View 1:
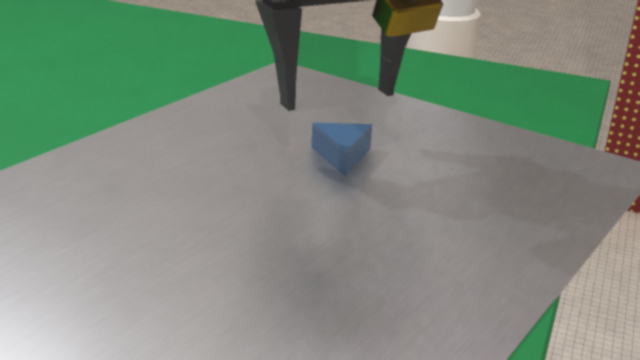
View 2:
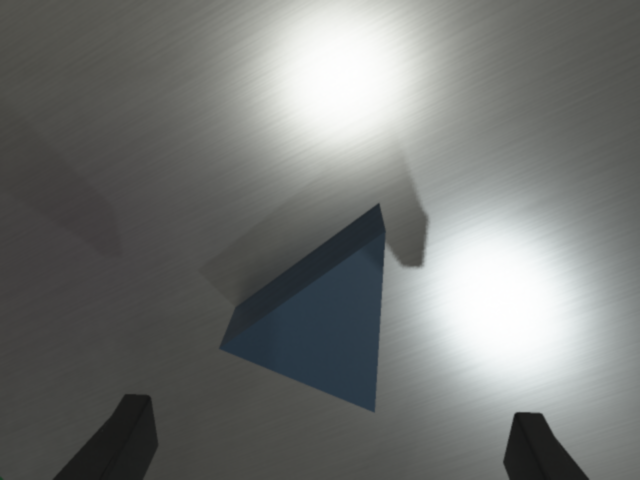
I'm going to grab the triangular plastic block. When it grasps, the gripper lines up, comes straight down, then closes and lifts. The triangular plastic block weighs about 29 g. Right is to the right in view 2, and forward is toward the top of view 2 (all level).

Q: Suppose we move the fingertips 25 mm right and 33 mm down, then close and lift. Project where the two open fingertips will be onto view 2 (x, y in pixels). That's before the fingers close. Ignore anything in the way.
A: (275, 343) and (557, 355)

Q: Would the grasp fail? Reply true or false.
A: true

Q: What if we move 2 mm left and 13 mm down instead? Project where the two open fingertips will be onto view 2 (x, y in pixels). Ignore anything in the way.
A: (165, 383) and (482, 398)

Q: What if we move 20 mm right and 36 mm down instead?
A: (259, 338) and (535, 349)
